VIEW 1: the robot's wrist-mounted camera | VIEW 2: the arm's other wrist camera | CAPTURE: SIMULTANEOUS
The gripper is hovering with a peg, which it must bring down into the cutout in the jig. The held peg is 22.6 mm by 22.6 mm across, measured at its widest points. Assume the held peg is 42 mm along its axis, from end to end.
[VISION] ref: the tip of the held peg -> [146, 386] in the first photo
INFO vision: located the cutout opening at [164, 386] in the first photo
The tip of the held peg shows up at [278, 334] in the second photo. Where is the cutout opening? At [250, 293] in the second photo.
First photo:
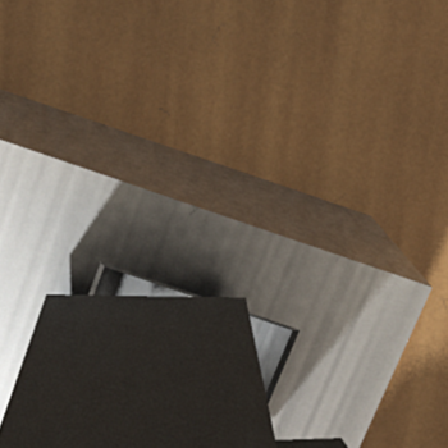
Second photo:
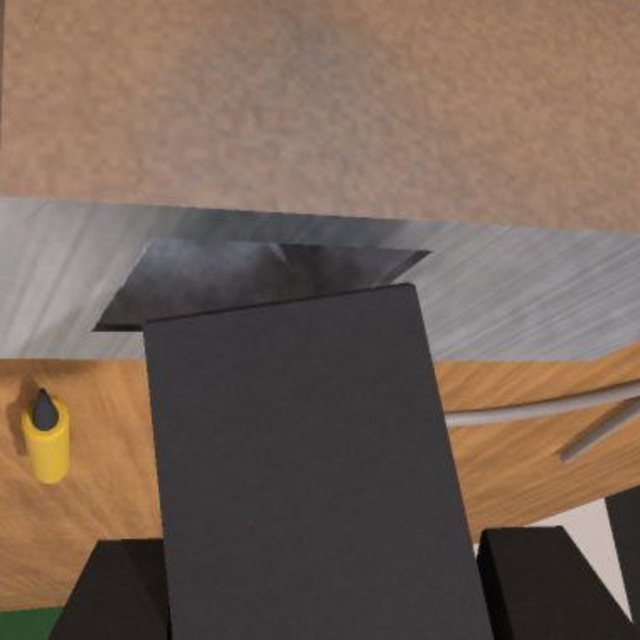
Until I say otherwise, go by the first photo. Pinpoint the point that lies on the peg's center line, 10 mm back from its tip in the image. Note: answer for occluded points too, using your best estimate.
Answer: [143, 432]

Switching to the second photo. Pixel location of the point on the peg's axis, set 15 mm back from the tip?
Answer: [305, 504]

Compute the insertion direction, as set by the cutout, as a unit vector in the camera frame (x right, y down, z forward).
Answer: [-0.09, -0.89, 0.44]

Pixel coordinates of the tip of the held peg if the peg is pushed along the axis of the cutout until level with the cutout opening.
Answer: [274, 298]

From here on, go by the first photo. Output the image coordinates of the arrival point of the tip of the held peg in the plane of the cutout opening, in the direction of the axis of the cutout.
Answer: [145, 371]

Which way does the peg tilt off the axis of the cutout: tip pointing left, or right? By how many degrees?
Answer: right, 3.2 degrees

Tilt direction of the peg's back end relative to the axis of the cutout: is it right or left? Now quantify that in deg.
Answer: left, 3.2 degrees

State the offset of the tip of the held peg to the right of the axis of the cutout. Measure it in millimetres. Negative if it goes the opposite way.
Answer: -2.1

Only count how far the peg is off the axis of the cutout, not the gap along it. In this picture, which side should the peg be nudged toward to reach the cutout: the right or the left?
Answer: It should be nudged toward the right.

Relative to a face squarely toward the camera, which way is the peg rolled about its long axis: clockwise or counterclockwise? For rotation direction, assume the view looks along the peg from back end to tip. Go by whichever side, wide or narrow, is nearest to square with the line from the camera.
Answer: counterclockwise

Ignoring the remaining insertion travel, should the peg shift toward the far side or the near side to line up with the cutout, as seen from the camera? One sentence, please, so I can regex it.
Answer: It should shift toward the far side.

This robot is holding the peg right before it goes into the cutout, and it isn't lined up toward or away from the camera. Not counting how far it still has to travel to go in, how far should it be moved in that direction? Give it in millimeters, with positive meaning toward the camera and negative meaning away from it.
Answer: -2.1 mm

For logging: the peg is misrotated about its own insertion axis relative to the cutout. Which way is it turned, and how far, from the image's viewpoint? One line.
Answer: counterclockwise 20.5 degrees

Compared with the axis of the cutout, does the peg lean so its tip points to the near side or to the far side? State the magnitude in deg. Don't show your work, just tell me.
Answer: far side, 1.4 degrees

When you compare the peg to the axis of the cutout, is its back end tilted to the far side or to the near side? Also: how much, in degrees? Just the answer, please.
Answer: near side, 1.4 degrees
